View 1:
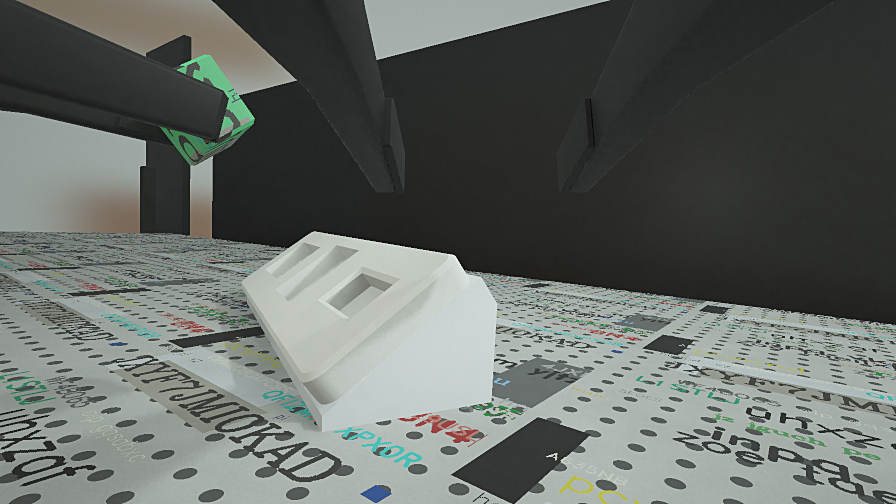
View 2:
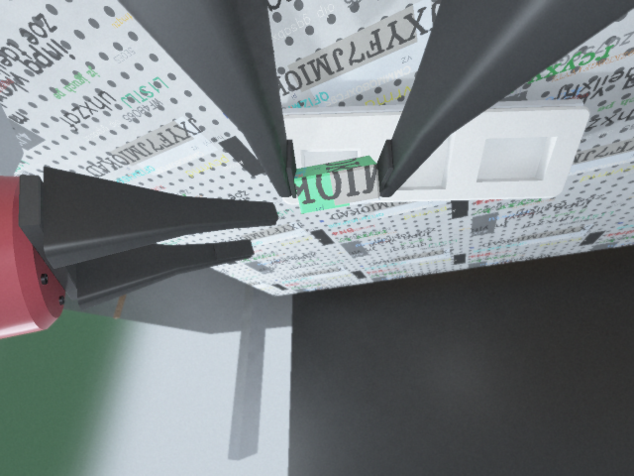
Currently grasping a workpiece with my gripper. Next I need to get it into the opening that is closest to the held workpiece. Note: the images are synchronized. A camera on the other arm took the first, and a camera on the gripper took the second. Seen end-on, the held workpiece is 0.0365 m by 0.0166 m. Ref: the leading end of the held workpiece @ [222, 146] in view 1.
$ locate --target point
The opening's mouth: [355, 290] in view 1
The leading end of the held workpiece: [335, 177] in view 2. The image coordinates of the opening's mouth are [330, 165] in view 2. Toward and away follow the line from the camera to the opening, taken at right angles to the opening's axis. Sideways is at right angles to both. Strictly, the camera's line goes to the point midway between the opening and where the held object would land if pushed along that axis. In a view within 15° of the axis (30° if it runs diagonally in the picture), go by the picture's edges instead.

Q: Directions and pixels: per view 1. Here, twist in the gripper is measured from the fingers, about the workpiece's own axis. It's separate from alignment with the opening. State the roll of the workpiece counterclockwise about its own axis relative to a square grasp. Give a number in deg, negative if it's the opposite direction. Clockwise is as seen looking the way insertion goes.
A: 10
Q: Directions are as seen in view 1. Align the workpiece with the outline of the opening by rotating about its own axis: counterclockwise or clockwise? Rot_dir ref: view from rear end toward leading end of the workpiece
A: clockwise
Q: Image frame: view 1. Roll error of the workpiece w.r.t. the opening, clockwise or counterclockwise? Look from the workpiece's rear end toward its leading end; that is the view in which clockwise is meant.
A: counterclockwise
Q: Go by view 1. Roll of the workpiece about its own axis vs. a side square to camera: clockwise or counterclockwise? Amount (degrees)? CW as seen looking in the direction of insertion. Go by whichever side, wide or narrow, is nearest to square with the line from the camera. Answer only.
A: 15° counterclockwise
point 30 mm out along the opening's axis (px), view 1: [309, 227]
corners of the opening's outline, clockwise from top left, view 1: [322, 297], [359, 269], [393, 281], [350, 316]
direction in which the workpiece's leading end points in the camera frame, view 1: [0.48, 0.80, 0.35]
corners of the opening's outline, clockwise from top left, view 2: [303, 152], [357, 150], [357, 177], [304, 179]
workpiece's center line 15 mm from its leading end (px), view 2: [336, 185]
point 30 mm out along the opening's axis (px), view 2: [332, 174]
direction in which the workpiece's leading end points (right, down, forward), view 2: [0.00, -0.44, 0.90]
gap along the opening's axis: 68 mm
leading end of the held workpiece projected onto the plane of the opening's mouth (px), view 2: [330, 154]
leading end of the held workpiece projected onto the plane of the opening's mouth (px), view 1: [340, 302]
